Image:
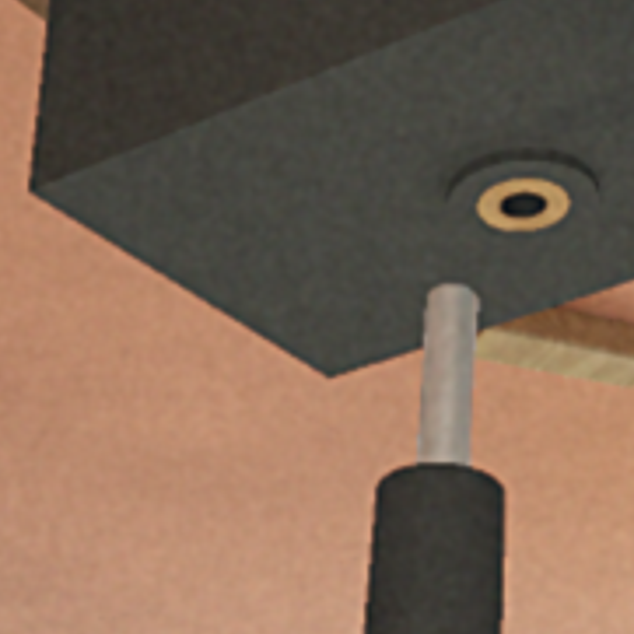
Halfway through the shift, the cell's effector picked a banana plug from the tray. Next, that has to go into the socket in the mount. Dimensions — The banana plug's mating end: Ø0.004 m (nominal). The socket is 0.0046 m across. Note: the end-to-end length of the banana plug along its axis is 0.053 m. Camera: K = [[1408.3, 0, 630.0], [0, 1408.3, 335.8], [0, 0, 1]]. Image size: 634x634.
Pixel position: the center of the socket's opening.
(523, 205)

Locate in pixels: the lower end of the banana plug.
(452, 293)

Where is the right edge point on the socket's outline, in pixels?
(548, 203)

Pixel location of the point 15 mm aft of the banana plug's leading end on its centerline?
(443, 457)

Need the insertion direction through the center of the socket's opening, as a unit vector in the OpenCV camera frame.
[-0.11, -0.88, 0.47]

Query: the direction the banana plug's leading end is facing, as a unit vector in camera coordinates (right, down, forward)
[-0.02, -0.83, 0.56]

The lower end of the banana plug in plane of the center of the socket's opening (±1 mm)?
No

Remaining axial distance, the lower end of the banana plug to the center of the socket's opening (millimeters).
15 mm

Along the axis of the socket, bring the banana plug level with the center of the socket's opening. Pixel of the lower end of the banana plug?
(444, 142)

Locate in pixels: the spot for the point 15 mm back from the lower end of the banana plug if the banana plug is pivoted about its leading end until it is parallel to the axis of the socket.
(462, 466)

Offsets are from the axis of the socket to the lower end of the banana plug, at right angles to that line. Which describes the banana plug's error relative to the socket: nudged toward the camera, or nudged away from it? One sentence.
It's nudged toward the camera.

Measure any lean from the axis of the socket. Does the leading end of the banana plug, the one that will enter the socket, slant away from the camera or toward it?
away

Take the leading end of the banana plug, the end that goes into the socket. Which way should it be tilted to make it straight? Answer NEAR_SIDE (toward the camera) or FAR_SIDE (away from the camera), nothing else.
NEAR_SIDE

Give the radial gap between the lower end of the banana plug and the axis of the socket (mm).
12 mm
